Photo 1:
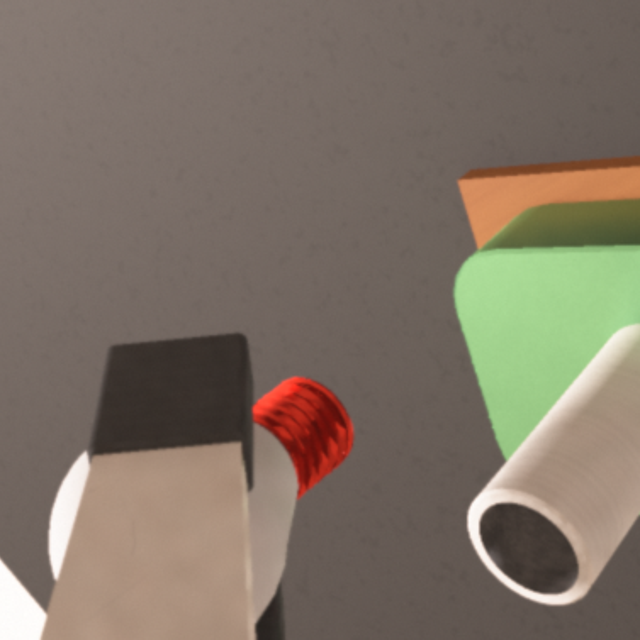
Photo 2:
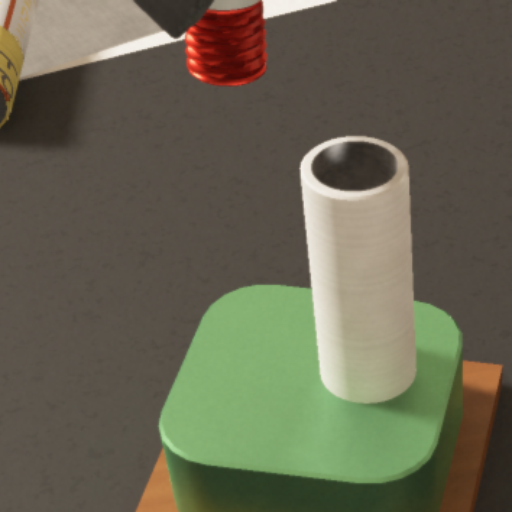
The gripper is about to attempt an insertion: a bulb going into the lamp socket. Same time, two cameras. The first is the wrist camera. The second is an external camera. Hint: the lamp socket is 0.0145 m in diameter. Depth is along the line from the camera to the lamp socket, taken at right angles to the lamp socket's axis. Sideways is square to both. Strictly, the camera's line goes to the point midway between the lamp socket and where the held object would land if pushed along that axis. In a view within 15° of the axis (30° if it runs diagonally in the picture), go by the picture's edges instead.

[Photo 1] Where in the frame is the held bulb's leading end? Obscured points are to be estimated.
[315, 419]
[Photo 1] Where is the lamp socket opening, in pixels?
[527, 548]
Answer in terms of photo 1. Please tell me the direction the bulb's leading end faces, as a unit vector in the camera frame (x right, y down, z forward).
[0.62, -0.29, 0.73]
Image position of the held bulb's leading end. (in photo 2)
[227, 69]
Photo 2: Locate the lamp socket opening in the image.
[354, 165]
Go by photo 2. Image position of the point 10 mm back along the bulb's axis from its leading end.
[223, 14]
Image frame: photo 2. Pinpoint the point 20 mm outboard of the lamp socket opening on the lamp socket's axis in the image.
[347, 58]
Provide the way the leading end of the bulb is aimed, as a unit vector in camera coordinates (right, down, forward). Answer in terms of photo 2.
[-0.08, 0.73, 0.68]
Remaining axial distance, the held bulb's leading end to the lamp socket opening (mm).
3.4 mm
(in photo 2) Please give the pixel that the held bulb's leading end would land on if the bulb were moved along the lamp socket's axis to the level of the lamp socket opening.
[229, 86]
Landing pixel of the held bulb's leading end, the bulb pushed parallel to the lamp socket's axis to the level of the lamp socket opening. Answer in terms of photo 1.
[329, 407]
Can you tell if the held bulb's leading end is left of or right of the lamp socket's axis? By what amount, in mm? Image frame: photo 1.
Left, 32.1 mm
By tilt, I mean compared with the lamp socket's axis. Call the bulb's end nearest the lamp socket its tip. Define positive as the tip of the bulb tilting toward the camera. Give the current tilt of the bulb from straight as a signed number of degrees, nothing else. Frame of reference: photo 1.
-5
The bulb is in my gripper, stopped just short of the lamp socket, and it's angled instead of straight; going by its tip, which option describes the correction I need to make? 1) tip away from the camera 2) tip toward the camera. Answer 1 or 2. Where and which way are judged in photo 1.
2
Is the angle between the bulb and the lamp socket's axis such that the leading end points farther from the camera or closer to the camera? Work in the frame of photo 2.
Closer
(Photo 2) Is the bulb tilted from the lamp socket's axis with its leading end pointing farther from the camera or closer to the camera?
Closer
